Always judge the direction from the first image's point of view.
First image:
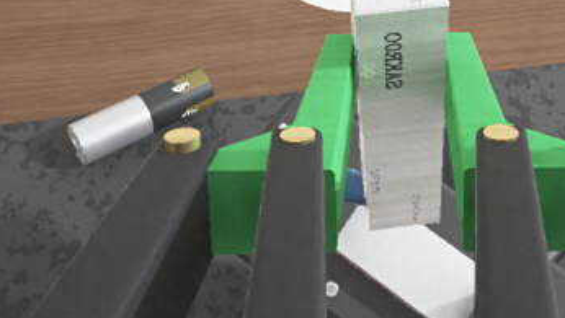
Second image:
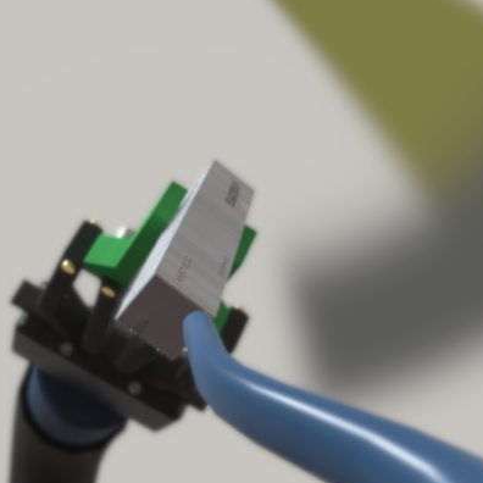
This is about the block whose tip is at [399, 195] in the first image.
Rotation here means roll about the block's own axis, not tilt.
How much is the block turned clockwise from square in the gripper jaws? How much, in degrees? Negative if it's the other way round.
-7
